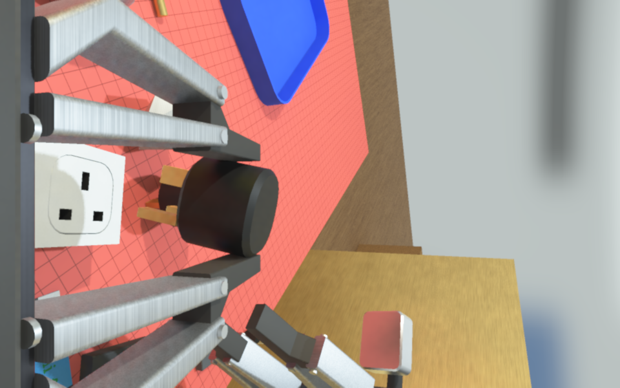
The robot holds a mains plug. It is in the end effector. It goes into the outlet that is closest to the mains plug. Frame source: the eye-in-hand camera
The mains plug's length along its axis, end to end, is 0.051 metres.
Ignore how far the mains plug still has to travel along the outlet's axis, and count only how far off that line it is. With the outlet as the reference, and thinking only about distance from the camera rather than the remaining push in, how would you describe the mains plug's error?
Closer to the camera than the target
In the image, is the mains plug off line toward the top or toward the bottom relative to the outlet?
Toward the top
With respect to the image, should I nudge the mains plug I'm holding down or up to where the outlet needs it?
down
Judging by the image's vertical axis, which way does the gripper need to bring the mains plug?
Down
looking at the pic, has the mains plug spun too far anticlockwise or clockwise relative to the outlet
anticlockwise
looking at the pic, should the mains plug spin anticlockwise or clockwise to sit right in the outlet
clockwise
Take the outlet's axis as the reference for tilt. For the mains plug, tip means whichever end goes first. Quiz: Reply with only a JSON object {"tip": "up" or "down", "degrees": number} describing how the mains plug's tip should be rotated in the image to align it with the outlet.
{"tip": "down", "degrees": 11}
